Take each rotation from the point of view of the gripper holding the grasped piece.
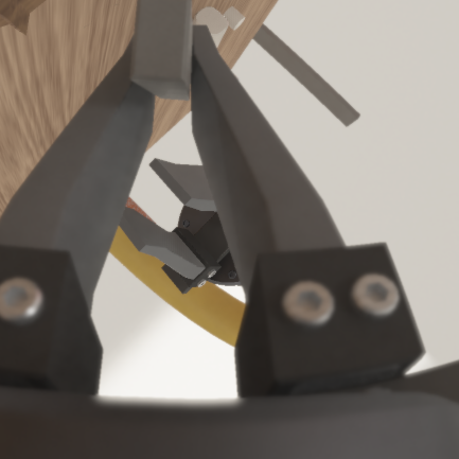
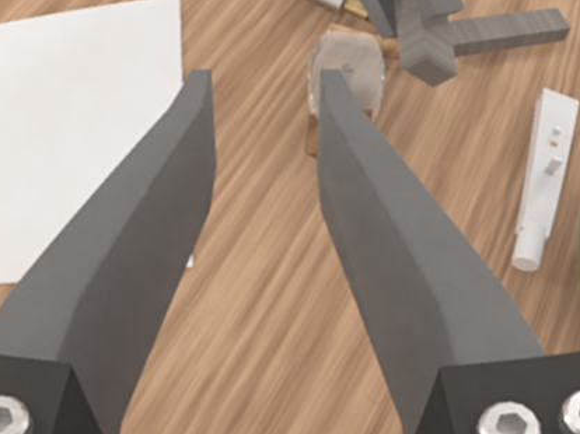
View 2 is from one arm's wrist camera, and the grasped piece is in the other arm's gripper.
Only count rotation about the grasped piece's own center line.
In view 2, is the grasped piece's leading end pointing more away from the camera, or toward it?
toward
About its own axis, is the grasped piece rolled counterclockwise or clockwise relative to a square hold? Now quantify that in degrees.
clockwise, 4°
